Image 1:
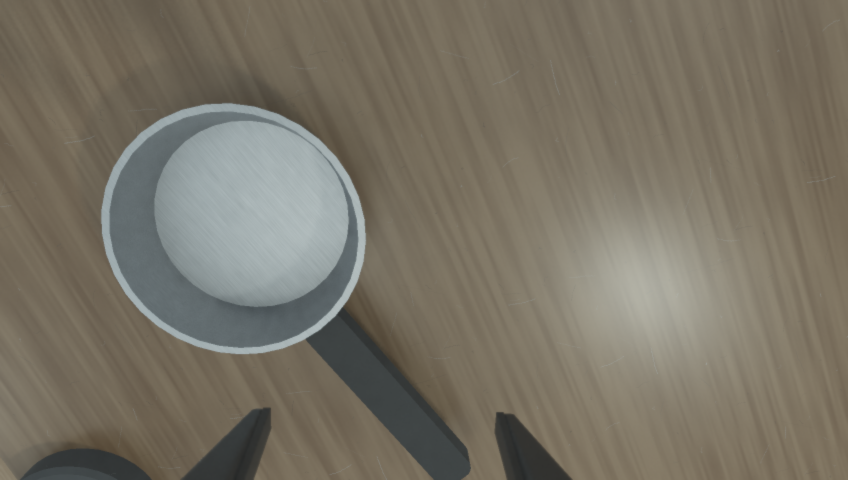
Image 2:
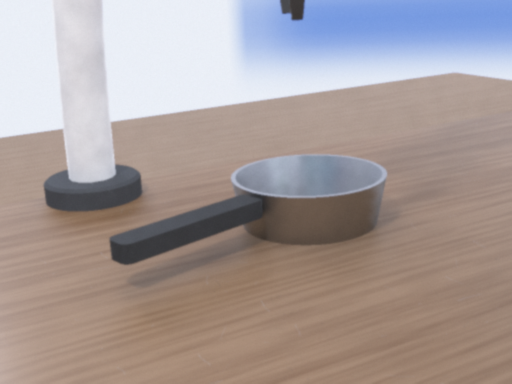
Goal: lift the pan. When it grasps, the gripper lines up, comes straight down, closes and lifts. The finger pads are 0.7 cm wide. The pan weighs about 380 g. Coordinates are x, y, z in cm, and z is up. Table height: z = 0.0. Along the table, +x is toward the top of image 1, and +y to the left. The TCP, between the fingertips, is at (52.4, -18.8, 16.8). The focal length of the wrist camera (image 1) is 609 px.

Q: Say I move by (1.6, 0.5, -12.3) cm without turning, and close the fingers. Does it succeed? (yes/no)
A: no
